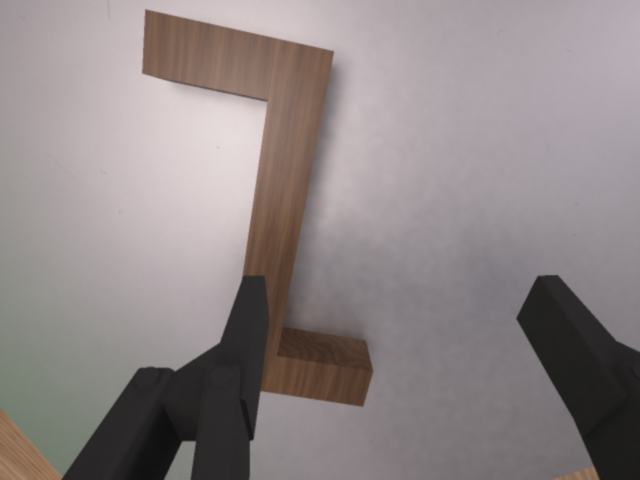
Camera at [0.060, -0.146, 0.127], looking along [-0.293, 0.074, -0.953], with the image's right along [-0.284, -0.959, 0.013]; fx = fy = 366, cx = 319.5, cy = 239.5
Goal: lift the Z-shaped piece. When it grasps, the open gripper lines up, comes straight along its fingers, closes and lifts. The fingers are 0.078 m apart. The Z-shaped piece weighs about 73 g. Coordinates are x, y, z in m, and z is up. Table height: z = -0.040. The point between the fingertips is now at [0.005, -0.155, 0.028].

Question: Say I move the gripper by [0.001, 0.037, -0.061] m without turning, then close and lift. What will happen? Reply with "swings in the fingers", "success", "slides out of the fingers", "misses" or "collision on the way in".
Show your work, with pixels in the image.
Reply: Open fingertips: [207, 257] and [374, 257]
Their height above the table: 0.007 m
Way in: clear.
The fingers overlap it by 0.023 m from their tips.
Width at the pads: 0.022 m
Once gripped, the pads press on it head-on.
Weight: about 73 g
Center of mass: [275, 233]
The pads can hold that.
Answer: success
